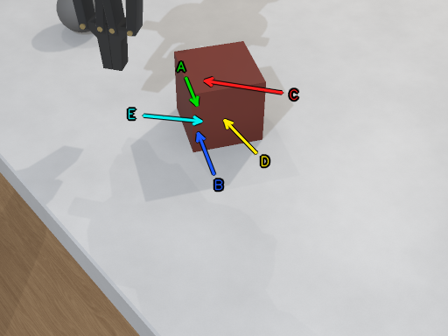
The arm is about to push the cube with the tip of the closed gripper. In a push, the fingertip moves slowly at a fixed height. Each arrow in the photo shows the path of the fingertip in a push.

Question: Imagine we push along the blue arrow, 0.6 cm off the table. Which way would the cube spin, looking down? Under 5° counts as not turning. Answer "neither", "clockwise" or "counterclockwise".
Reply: clockwise
